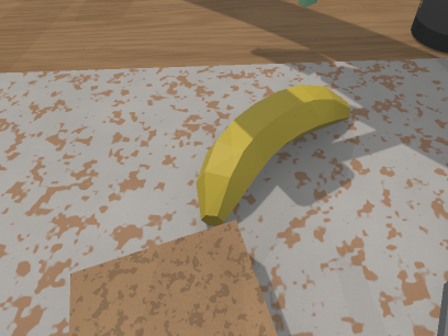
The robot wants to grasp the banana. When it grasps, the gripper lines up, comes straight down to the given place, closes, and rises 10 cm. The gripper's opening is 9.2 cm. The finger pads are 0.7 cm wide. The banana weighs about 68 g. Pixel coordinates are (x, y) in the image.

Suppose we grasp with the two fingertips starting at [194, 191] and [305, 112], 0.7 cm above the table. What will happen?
A finger hits the banana on the way in.
